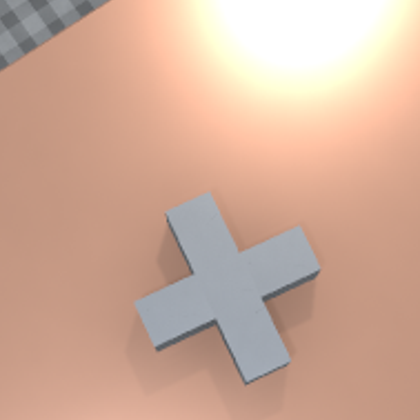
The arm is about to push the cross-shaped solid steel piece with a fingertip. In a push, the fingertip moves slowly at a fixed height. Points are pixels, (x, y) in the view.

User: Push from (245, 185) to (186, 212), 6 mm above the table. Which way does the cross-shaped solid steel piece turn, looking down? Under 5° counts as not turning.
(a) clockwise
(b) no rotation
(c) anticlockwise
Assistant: c
